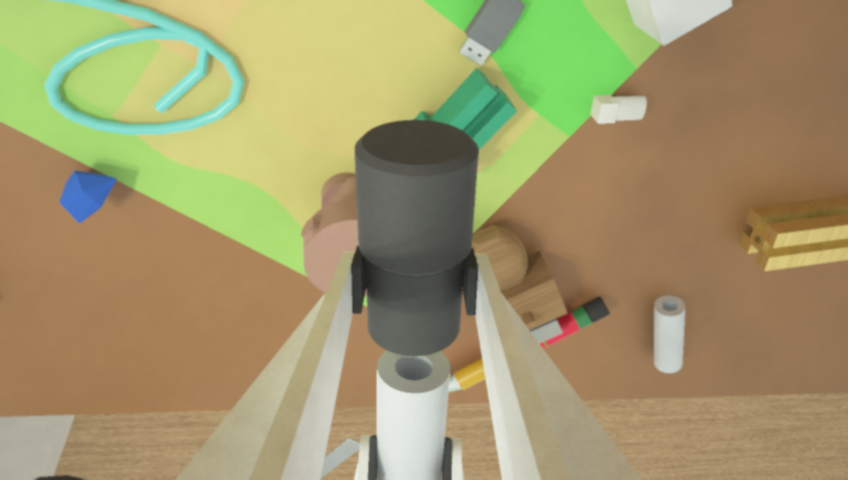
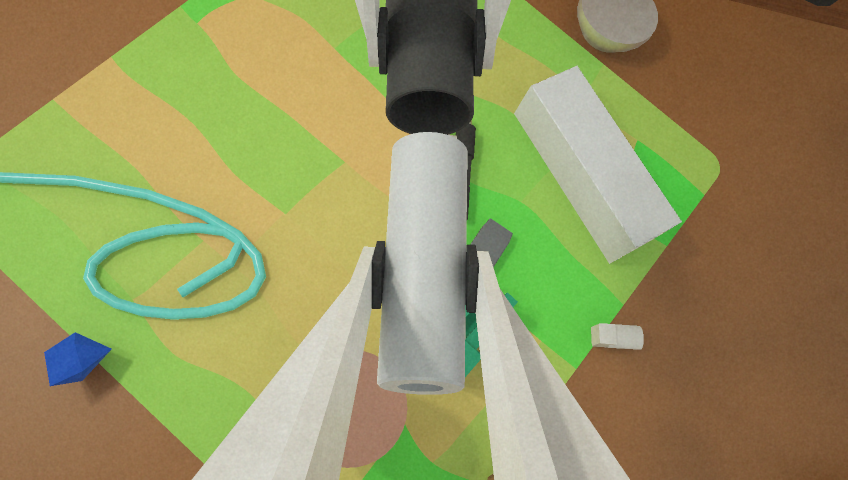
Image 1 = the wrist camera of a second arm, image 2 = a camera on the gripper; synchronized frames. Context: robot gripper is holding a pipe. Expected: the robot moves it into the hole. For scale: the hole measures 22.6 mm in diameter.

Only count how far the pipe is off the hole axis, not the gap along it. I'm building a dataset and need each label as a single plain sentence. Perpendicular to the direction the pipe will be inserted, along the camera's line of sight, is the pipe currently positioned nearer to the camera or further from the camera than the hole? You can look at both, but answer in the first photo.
It is positioned nearer to the camera.
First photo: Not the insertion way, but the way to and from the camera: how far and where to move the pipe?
2 mm farther from the camera
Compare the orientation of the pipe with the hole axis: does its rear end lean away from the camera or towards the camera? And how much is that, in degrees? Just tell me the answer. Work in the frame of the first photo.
1 degree towards
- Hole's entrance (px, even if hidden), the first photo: (413, 325)
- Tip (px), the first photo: (413, 366)
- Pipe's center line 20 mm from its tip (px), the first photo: (411, 416)
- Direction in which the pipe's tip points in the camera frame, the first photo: [0.04, -0.85, -0.53]
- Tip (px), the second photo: (429, 152)
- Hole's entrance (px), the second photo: (429, 114)
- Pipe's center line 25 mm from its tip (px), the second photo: (426, 237)
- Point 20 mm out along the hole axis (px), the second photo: (428, 177)
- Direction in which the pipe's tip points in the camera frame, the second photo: [0.04, -0.92, 0.39]
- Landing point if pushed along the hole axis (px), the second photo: (430, 110)
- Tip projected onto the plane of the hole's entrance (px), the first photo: (414, 330)
